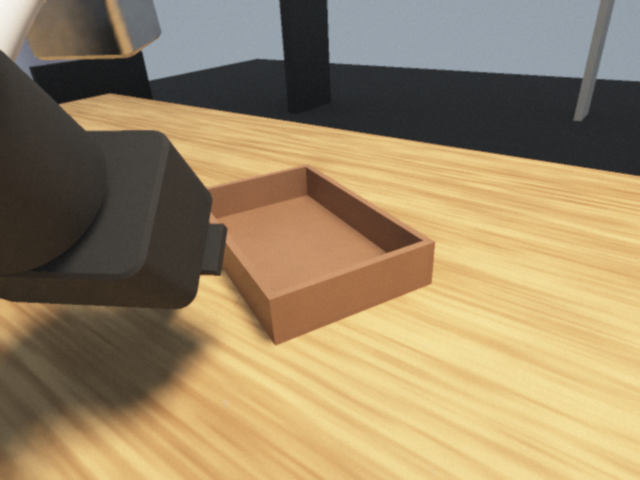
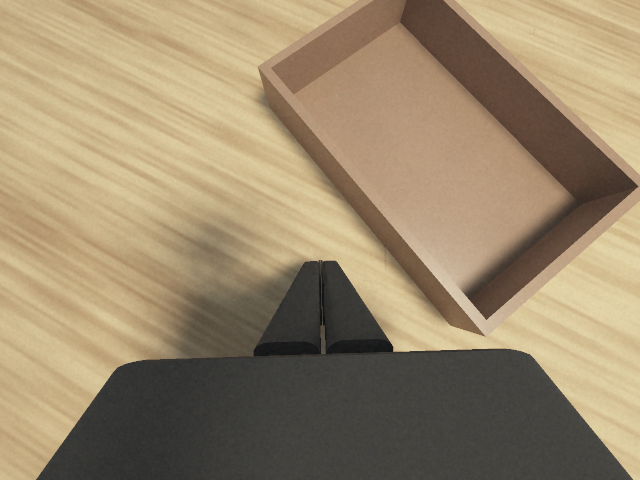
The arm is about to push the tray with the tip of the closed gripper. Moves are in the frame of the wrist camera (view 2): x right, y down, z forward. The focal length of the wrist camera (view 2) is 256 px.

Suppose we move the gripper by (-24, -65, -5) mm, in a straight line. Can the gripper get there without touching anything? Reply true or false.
true

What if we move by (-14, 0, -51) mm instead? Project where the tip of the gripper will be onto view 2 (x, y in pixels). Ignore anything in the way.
(255, 286)

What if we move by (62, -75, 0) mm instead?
(468, 85)
